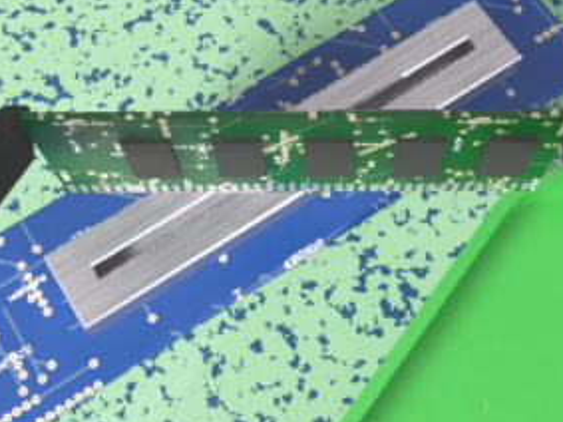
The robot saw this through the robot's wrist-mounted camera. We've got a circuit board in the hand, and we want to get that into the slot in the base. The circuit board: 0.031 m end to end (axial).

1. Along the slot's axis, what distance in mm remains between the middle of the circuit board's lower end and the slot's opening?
5.9 mm
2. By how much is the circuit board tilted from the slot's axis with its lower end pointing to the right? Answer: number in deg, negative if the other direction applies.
0
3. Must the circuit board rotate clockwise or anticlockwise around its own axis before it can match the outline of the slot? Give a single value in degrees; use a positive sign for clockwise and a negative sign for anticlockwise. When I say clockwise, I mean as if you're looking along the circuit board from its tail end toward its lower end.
-33
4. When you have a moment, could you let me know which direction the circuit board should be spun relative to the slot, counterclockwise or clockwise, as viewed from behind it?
Counterclockwise
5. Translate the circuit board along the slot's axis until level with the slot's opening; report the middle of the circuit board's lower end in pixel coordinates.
(300, 198)
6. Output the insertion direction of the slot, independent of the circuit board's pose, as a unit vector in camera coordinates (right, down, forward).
[0.01, 0.37, 0.93]
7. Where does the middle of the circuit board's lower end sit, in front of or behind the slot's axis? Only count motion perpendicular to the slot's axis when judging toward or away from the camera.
in front
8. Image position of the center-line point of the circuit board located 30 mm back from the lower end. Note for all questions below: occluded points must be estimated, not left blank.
(297, 118)
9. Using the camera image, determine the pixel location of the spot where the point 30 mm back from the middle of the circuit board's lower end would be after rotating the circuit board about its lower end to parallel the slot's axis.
(299, 119)
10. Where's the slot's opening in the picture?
(292, 152)
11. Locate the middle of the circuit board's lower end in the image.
(300, 187)
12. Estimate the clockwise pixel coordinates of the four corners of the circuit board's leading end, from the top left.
(79, 184), (522, 182), (523, 191), (78, 193)
